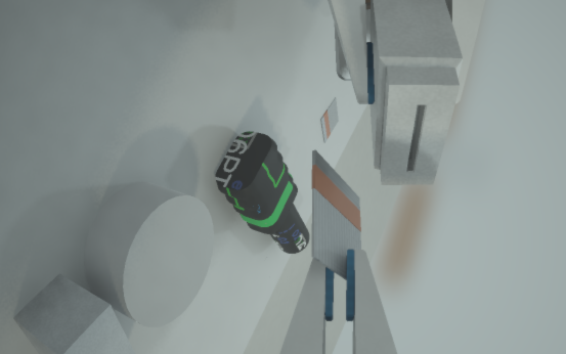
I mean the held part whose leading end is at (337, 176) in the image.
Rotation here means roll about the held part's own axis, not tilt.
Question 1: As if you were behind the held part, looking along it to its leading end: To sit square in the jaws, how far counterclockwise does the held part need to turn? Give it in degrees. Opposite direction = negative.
-27.2
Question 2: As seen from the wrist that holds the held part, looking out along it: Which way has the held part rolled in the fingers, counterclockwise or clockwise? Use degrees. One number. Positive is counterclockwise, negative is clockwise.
+27.2
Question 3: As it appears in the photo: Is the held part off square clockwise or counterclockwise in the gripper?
counterclockwise
